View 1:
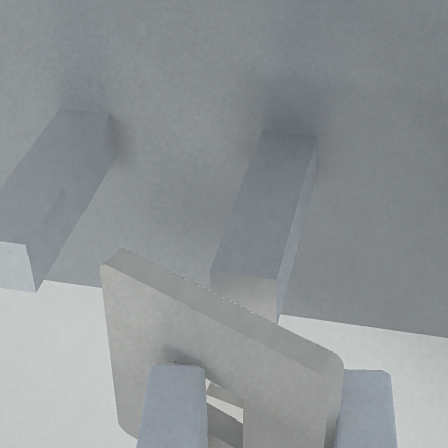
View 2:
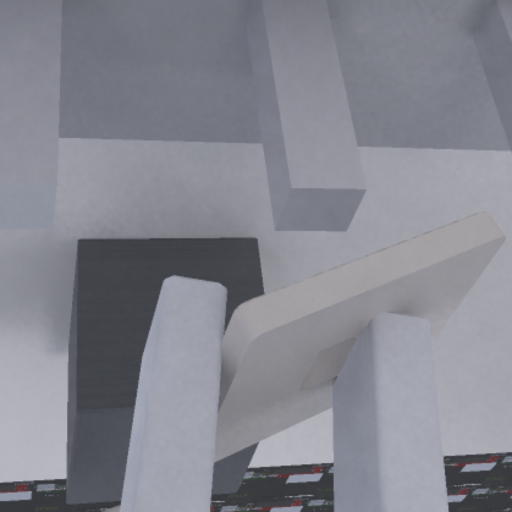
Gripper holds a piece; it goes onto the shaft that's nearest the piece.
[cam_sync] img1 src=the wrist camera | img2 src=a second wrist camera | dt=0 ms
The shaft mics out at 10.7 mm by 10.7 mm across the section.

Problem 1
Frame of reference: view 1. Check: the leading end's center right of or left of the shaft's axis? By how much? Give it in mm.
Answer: right, 1.4 mm

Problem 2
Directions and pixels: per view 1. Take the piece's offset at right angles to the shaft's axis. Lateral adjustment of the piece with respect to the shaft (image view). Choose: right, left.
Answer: Left

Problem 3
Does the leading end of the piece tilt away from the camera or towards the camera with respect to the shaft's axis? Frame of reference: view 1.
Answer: towards

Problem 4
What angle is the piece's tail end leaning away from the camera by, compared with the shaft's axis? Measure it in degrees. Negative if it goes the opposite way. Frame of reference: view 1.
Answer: 5

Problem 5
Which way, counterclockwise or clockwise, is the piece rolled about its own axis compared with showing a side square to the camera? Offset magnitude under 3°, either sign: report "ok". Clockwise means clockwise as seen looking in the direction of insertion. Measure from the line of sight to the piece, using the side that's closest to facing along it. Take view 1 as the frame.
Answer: counterclockwise

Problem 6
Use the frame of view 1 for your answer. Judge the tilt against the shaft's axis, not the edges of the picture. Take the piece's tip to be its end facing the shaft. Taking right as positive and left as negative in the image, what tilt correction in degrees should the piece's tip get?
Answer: -21°

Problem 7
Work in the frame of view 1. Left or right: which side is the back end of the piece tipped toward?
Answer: Left

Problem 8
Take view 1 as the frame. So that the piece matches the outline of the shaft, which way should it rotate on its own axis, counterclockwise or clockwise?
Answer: counterclockwise

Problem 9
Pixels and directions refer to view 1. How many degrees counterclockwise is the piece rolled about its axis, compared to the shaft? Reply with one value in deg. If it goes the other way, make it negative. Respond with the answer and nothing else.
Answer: -2
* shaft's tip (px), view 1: (243, 299)
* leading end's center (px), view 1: (225, 387)
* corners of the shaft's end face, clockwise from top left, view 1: (209, 270), (276, 279), (276, 328), (212, 319)
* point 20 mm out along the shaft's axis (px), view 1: (212, 399)
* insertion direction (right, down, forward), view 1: [0.19, -0.56, 0.81]
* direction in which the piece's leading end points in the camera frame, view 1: [0.54, -0.48, 0.69]
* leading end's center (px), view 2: (329, 328)
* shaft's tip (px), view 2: (320, 210)
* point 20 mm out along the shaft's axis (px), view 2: (343, 345)
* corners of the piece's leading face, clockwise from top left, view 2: (234, 304), (491, 206), (397, 346), (177, 444)
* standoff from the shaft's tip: 17.7 mm
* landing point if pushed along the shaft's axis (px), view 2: (309, 210)
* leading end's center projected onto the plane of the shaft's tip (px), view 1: (252, 300)

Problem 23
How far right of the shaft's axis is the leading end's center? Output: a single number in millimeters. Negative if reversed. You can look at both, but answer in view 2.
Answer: -1.4

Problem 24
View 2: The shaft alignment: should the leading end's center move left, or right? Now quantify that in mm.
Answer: right, 1.4 mm

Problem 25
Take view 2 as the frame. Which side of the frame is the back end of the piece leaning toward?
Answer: Right

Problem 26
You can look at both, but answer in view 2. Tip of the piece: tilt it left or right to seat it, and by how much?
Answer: Right by 21°
